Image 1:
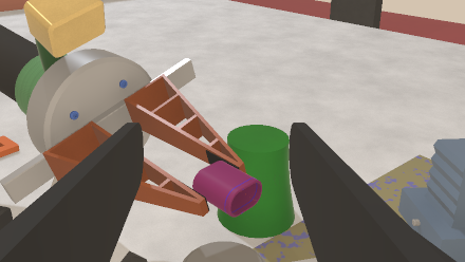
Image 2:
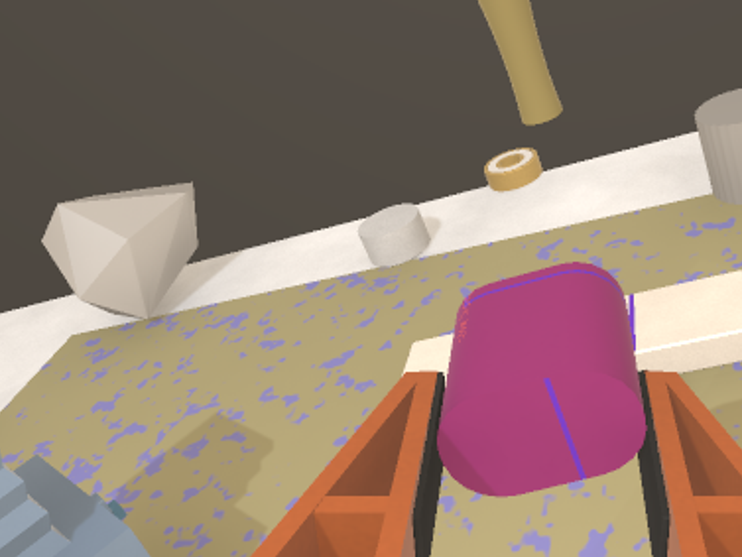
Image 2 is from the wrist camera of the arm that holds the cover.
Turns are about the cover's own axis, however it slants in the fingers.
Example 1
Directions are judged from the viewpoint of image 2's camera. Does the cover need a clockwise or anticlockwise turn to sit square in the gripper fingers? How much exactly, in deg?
17 degrees clockwise
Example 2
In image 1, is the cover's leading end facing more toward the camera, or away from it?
toward
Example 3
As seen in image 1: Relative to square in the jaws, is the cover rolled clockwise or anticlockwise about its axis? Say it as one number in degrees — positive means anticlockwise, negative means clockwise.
-17
